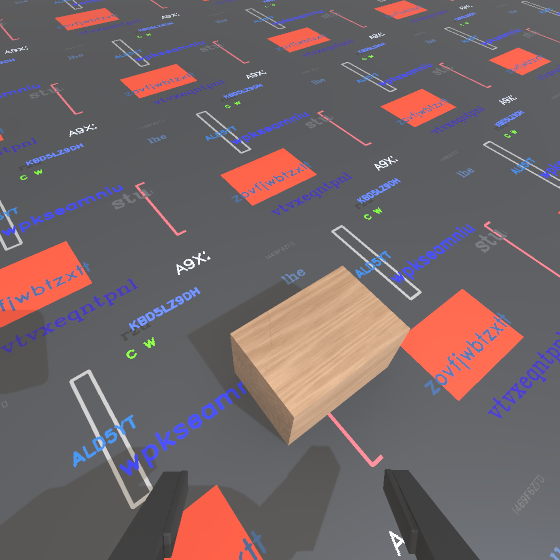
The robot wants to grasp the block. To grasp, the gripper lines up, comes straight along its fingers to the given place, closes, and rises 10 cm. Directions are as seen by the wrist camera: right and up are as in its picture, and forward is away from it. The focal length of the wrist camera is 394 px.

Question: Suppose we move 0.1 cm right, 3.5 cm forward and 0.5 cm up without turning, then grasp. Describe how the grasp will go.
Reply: It slips out as the fingers close.

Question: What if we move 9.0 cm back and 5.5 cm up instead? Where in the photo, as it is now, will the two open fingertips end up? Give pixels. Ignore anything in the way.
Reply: [46, 417] and [535, 416]

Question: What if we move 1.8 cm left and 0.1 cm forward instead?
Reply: [140, 479] and [335, 478]
